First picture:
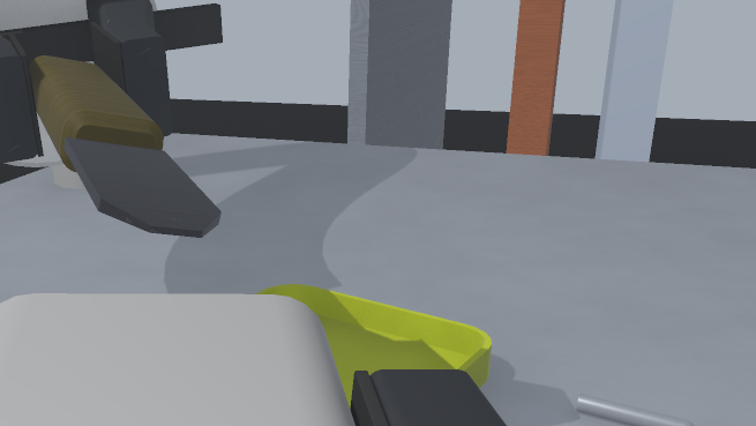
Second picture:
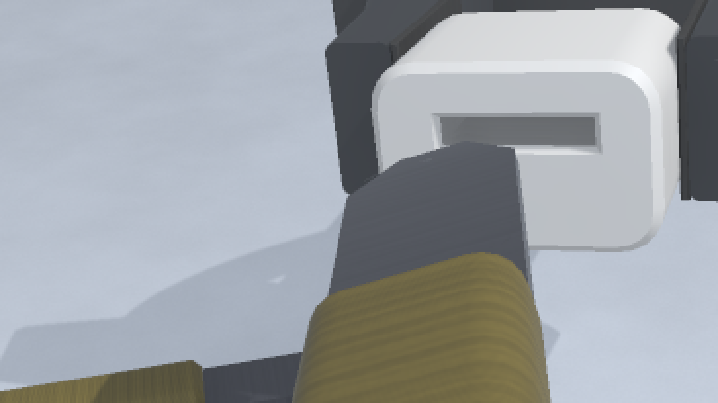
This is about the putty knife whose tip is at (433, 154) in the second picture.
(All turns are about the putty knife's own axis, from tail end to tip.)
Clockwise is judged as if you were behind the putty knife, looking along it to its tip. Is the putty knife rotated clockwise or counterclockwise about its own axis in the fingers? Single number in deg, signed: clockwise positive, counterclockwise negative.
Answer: -17
